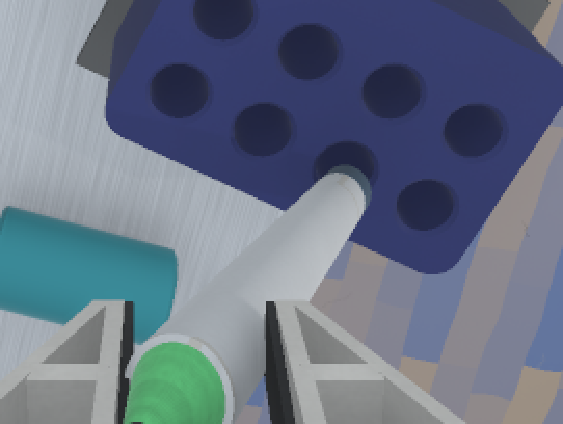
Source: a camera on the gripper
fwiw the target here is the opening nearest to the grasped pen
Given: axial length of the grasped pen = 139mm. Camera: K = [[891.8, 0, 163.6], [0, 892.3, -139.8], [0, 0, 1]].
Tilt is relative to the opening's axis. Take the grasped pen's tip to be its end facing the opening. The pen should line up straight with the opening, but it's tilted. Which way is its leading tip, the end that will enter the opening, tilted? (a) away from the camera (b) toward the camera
a
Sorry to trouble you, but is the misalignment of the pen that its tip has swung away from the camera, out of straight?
Yes
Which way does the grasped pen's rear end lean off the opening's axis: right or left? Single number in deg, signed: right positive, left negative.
-10
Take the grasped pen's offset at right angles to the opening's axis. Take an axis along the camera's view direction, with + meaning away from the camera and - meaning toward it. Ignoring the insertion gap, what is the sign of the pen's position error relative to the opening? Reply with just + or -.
+
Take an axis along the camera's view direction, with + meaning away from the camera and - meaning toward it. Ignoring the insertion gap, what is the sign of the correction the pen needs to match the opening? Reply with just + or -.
-
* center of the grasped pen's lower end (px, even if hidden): (347, 189)
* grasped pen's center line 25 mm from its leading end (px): (331, 209)
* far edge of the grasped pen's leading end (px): (352, 210)
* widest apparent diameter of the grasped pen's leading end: 43 px
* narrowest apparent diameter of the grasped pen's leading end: 39 px
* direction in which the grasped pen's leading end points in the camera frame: [0.32, 0.19, 0.93]
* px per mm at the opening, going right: 4.5
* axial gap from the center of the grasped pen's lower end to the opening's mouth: 2.4 mm
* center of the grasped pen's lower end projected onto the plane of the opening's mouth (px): (345, 183)
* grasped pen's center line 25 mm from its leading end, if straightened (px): (372, 264)
